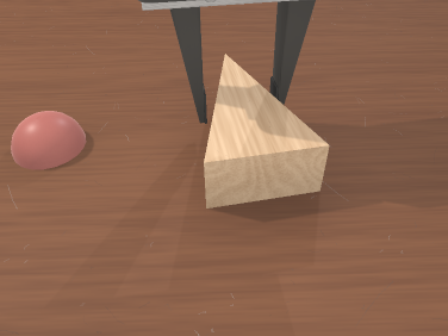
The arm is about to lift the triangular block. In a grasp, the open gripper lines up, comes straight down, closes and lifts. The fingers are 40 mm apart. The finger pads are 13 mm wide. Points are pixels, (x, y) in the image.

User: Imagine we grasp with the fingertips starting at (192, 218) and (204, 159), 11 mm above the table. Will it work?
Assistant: No.
